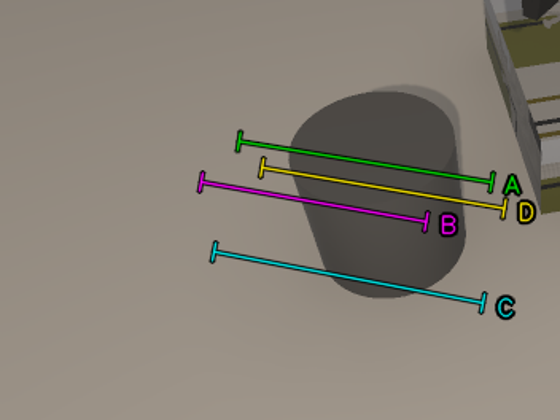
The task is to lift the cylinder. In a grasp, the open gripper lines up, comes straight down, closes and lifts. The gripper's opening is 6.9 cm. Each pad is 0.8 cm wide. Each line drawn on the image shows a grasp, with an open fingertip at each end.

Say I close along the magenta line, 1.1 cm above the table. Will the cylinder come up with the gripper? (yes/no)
no
